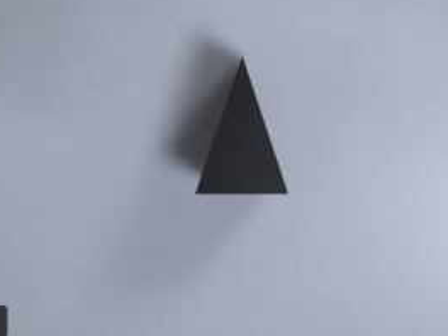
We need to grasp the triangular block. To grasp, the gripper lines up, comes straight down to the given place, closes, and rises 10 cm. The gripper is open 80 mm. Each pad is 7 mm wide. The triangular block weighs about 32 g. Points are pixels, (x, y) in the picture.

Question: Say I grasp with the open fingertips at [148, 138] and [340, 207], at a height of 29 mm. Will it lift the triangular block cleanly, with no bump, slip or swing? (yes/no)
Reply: yes
